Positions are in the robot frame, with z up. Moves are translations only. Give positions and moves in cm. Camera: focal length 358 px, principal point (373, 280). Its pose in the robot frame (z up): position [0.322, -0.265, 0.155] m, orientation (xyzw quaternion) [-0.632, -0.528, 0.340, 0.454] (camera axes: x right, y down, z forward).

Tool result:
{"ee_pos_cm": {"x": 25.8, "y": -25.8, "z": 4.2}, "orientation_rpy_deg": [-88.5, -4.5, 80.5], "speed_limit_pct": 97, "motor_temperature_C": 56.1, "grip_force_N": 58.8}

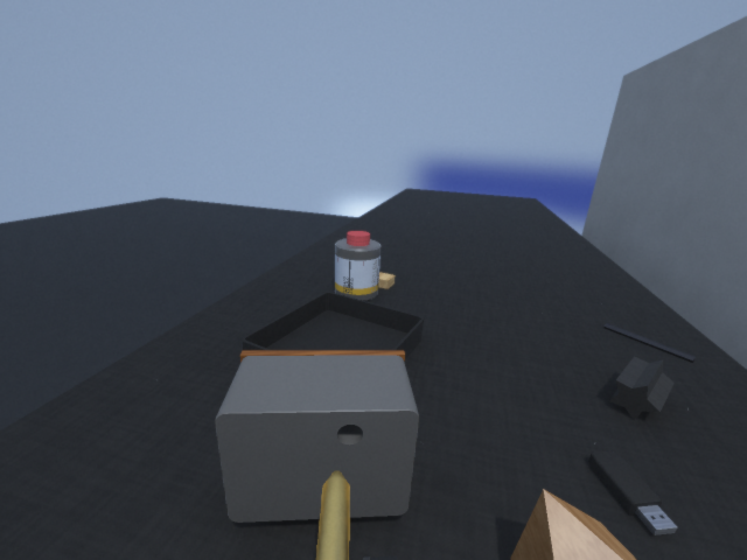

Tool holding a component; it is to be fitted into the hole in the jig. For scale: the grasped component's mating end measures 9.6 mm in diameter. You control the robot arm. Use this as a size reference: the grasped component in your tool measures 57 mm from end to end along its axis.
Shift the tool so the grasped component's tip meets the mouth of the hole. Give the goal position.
{"x": 23.8, "y": -25.0, "z": 3.9}

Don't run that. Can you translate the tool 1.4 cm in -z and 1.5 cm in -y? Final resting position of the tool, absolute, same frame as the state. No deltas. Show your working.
Now at {"x": 25.8, "y": -25.8, "z": 4.2}
Move by {"x": 0.0, "y": -1.5, "z": -1.4}
x: 25.8 + 0.0 = 25.8
y: -25.8 - 1.5 = -27.3
z: 4.2 - 1.4 = 2.8
Final answer: {"x": 25.8, "y": -27.3, "z": 2.8}
